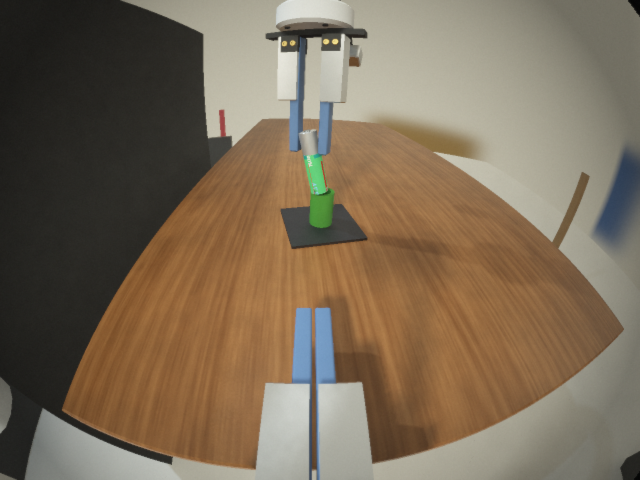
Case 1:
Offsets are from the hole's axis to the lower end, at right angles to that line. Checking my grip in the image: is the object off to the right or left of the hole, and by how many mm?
Left, 3.0 mm
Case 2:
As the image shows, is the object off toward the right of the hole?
No
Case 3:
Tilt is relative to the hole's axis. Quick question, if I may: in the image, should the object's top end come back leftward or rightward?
It should come back 13° rightward.
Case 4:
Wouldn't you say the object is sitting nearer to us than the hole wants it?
Yes
